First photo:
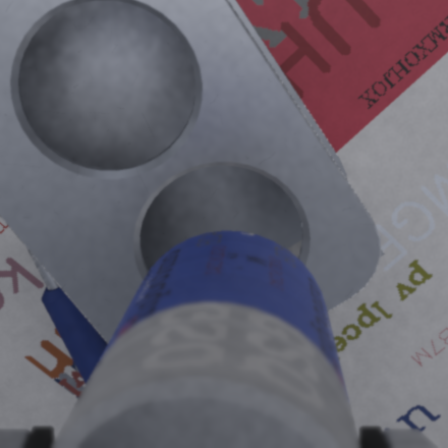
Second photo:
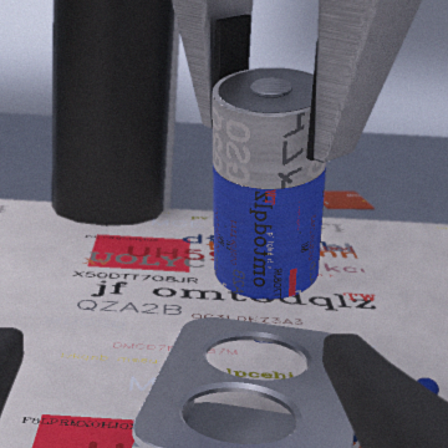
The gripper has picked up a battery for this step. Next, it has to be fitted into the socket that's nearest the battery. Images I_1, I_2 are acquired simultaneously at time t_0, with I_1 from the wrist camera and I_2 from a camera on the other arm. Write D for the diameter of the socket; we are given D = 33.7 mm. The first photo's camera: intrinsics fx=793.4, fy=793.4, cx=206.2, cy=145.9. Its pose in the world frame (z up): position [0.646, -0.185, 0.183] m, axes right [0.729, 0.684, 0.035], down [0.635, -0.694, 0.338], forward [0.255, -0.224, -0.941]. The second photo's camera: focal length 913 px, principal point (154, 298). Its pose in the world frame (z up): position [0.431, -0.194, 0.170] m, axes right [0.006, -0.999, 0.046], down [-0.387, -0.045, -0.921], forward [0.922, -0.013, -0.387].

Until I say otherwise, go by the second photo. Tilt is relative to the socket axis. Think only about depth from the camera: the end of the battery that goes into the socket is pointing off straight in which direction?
Away from the camera

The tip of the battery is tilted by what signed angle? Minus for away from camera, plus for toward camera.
-14°

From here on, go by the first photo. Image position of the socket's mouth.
(222, 244)

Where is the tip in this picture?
(229, 326)

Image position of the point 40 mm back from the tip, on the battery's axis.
(214, 441)

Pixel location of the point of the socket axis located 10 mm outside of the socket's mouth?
(224, 268)

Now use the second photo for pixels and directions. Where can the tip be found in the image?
(266, 269)

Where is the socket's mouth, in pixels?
(256, 354)

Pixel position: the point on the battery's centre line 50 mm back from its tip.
(270, 125)

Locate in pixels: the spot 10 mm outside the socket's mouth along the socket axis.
(259, 326)

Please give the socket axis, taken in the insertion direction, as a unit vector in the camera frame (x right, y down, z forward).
[-0.05, 0.92, 0.39]

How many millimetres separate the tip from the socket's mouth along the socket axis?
30.2 mm

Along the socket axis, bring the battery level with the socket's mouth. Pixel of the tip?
(257, 354)

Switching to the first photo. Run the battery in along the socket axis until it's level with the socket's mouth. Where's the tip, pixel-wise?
(220, 244)
